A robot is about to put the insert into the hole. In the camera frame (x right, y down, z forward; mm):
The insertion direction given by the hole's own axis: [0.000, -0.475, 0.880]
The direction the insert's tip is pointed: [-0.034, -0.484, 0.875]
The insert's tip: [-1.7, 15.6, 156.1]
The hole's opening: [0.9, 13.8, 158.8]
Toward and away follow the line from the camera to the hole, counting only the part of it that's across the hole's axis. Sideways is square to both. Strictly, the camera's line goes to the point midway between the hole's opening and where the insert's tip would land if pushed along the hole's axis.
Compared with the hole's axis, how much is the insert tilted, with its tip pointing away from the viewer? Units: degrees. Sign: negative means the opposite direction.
-1
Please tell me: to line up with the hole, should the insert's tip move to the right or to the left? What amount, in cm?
Right, 0.27 cm
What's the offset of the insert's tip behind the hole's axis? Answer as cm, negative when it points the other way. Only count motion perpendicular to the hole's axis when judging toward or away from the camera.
0.03
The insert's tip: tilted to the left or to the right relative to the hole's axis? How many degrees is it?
Left, 2 degrees
